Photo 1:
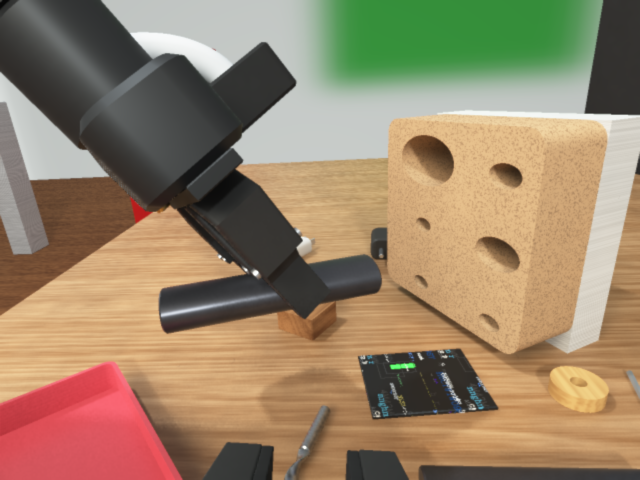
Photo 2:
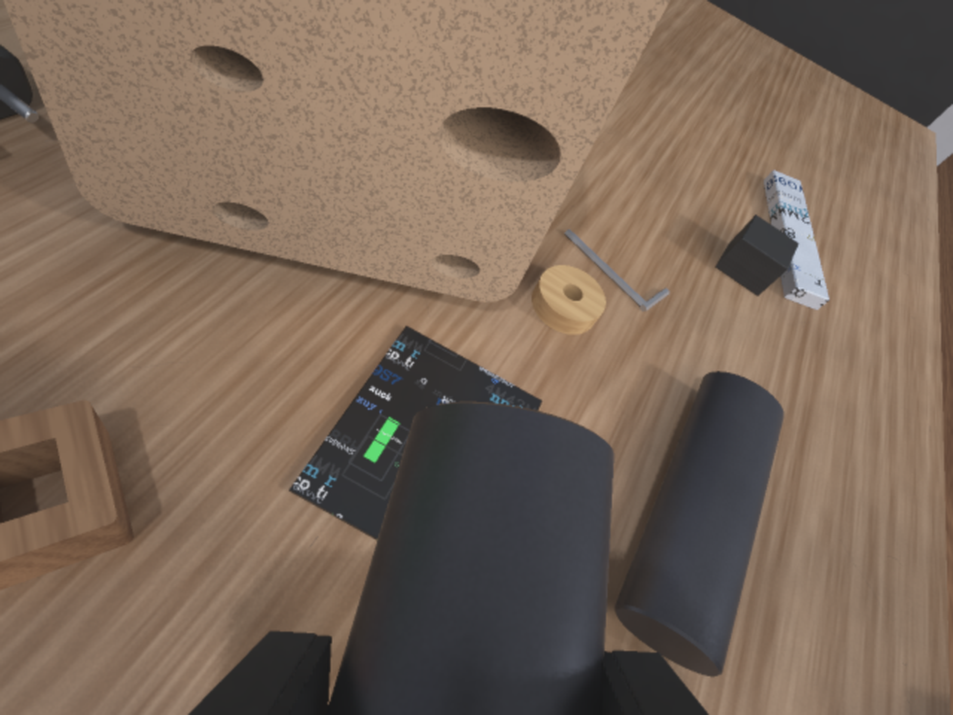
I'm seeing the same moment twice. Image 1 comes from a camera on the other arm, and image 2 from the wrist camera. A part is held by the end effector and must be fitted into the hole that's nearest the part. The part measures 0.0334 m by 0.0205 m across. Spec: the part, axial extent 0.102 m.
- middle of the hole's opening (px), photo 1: [496, 254]
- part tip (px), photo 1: [369, 273]
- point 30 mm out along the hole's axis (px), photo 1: [458, 264]
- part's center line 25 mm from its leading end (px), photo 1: [323, 281]
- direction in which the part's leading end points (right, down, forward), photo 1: [0.96, -0.15, 0.24]
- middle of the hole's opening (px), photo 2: [500, 146]
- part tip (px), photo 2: [512, 435]
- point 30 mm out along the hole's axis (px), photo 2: [498, 223]
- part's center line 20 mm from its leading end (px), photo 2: [491, 555]
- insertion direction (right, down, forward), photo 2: [0.05, -0.83, 0.55]
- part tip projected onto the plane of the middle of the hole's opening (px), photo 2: [514, 117]
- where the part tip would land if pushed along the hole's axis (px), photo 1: [498, 240]
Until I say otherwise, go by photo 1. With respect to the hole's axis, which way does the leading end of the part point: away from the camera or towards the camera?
towards
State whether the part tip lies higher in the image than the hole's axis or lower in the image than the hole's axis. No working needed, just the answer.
higher
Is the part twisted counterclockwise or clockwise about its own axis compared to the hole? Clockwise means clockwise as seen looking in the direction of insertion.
counterclockwise
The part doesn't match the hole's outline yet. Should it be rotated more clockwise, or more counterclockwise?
It should be rotated more clockwise.
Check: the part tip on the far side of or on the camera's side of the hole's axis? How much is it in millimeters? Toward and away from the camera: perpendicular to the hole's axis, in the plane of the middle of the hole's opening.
5.2 mm to the camera's side
